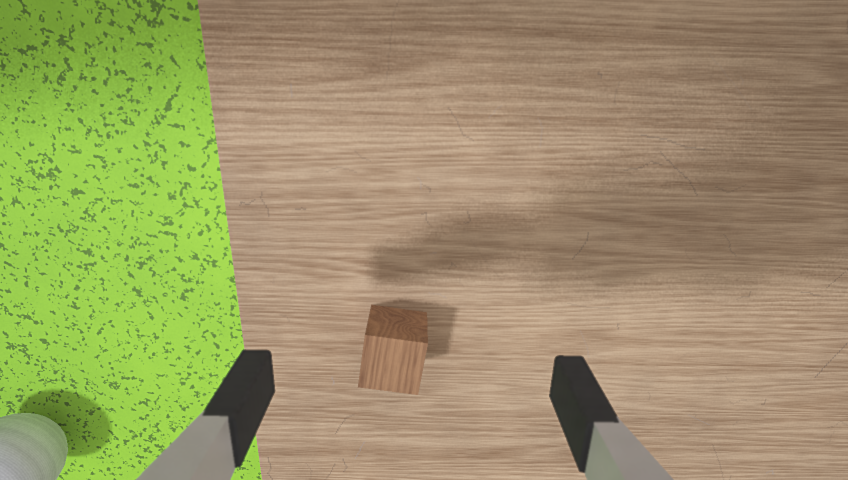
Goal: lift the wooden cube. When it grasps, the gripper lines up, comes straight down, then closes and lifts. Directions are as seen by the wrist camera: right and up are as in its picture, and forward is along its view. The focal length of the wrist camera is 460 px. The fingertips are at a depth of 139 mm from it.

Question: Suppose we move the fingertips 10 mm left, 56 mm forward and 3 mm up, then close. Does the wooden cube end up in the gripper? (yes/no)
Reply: yes
